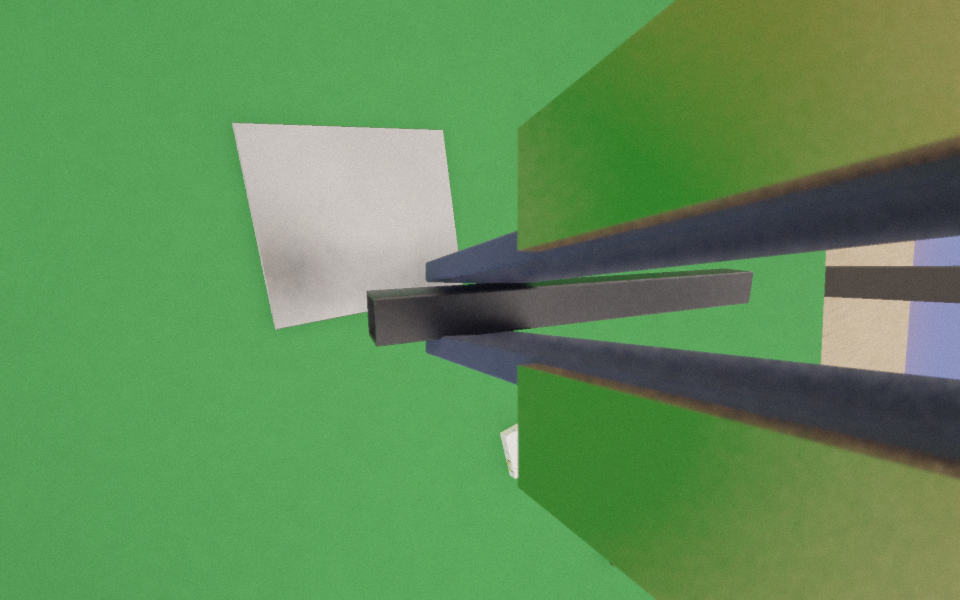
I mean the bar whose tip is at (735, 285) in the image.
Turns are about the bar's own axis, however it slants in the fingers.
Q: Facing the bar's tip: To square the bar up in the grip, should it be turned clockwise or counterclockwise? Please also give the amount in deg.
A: clockwise, 11.2°
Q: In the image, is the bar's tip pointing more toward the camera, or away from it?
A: away
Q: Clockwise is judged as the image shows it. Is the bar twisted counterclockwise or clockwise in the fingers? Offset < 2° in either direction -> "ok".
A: clockwise
